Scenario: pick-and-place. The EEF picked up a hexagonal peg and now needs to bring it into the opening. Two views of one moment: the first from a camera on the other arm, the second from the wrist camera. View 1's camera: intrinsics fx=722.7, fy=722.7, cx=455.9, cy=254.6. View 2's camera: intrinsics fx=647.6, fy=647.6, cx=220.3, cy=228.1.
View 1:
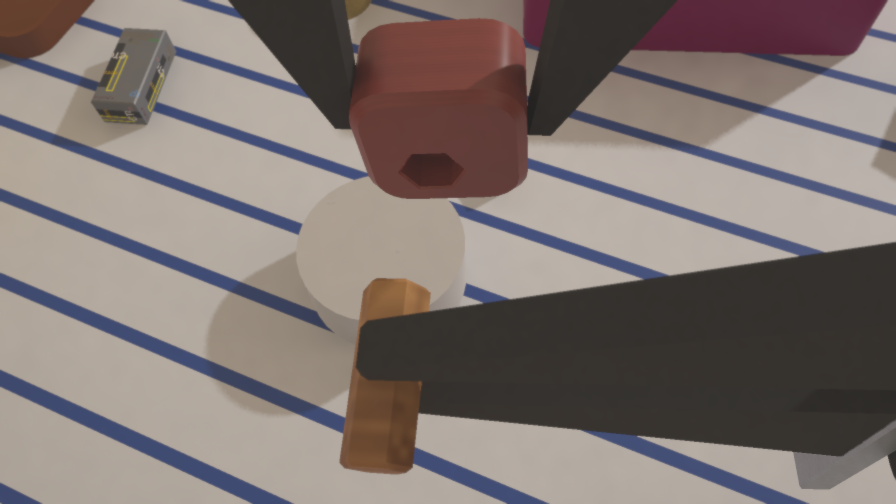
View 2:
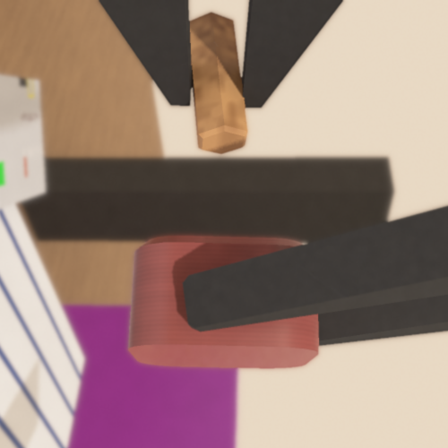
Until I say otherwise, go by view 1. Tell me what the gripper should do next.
Tilt the hexagonal peg's back end 2.1° to the right and 7.1° nearer to the camera, pivoting on its leading end. Roll it 2.7° clockwise, as seen from its back end. Shift the hexagonal peg 4.1 mm to the right and 3.0 mm further from the camera. Then push it straight in.

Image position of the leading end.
(397, 287)

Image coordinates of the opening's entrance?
(432, 171)

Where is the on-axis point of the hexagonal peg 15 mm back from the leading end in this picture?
(385, 387)

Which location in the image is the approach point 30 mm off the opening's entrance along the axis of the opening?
(421, 337)

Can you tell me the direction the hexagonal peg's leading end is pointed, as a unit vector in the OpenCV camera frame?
[0.08, -0.92, 0.37]

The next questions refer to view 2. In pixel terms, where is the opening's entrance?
(198, 261)

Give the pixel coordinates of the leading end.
(222, 143)

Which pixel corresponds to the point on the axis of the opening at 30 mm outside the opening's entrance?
(203, 101)

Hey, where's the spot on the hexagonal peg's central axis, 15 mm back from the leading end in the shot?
(215, 74)

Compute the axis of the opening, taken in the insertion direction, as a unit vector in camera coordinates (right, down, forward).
[-0.02, 0.95, -0.31]

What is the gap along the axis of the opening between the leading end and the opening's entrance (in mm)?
23.5

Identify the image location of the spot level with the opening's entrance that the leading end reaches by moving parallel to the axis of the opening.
(220, 267)

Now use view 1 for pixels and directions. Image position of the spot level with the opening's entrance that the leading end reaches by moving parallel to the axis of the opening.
(408, 159)
